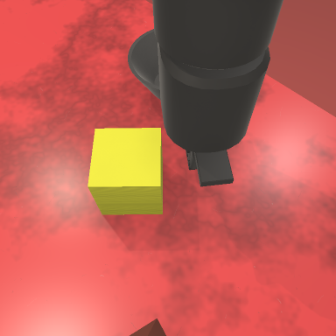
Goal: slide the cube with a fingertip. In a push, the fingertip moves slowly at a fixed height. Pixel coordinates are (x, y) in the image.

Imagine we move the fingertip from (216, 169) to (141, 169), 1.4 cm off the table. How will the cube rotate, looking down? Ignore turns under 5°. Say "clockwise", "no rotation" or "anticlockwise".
anticlockwise
